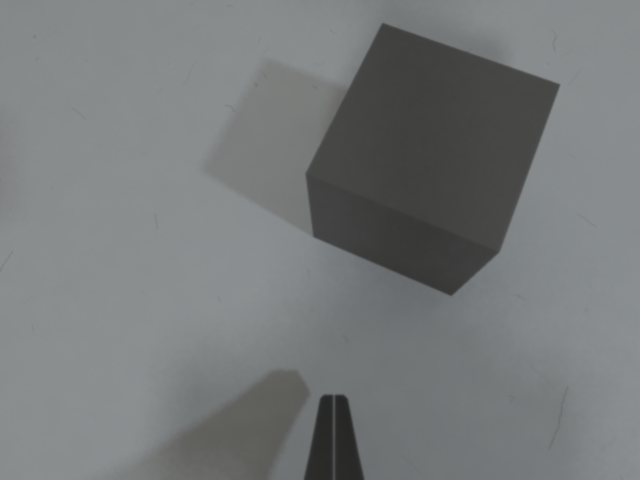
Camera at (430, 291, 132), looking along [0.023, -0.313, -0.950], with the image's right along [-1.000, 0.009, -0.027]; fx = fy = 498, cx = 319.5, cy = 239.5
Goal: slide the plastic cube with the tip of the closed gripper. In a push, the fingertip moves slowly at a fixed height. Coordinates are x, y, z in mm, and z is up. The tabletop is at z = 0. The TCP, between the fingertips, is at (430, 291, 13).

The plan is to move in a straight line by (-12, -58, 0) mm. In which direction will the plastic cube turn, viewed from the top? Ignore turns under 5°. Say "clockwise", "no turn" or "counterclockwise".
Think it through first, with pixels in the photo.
The push goes from (333, 401) to (375, 170).
In the photo, it goes mostly up.
The center of mass is at (419, 171). Projected to the push's height, it's at (415, 183).
The push's line passes left of the center of mass.
Pushing up, left of the center of mass, turns it clockwise.
Answer: clockwise
